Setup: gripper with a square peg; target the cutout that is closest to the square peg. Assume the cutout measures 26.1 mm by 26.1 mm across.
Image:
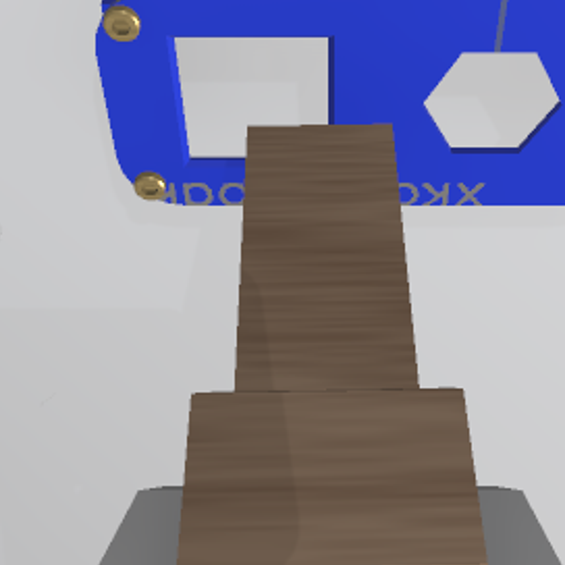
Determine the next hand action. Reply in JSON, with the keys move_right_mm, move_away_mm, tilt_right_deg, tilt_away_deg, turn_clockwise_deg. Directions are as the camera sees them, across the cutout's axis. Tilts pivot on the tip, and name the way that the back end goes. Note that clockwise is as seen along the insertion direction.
{"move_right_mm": -11.8, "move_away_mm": -0.6, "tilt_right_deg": -1, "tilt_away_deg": 0, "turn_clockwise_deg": 0}

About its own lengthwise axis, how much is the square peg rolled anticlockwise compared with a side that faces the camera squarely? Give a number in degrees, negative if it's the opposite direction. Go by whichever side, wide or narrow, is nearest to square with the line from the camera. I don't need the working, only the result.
-1

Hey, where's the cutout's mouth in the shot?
(254, 105)

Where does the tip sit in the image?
(320, 180)

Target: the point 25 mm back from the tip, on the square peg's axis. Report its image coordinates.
(323, 289)

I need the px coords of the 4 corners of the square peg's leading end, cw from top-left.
(247, 125), (392, 123), (386, 230), (255, 232)

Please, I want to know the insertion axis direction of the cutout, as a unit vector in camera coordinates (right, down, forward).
[0.00, -0.75, 0.66]

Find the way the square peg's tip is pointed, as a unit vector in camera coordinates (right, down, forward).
[-0.02, -0.75, 0.66]

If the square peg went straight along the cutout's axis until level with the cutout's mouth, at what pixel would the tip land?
(321, 111)

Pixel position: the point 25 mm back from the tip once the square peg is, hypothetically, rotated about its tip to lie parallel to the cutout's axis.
(319, 289)
